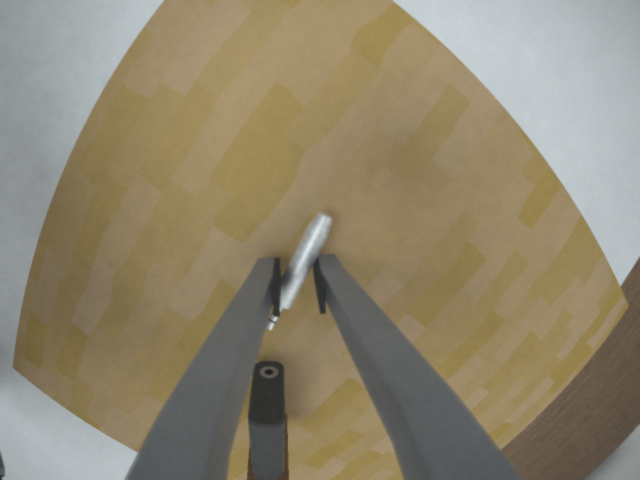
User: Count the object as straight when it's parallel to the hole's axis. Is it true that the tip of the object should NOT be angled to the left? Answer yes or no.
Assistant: yes

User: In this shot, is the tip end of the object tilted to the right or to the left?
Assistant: It's tilted to the left.
